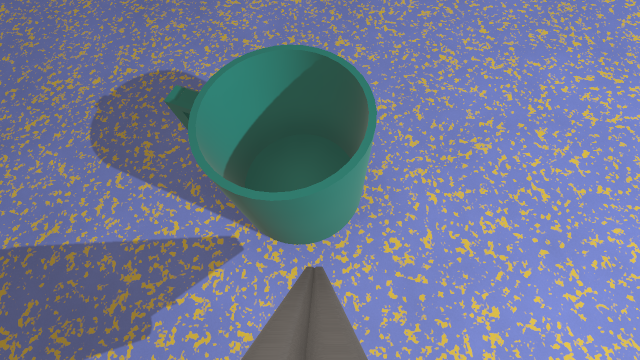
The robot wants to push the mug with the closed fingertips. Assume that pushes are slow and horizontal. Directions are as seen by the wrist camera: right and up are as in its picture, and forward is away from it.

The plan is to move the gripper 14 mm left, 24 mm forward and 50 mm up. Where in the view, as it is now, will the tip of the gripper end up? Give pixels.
(291, 169)

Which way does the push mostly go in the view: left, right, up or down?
up

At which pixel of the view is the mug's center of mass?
(286, 158)

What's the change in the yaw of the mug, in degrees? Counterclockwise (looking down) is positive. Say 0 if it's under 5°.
0

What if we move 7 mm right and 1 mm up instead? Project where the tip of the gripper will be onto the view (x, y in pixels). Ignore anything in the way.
(329, 270)

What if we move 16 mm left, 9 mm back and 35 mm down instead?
(279, 354)

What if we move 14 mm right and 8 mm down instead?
(344, 288)

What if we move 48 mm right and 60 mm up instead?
(413, 148)

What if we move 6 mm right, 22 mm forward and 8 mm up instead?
(325, 245)

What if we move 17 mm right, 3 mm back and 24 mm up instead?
(350, 222)

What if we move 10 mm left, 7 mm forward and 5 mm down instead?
(294, 277)
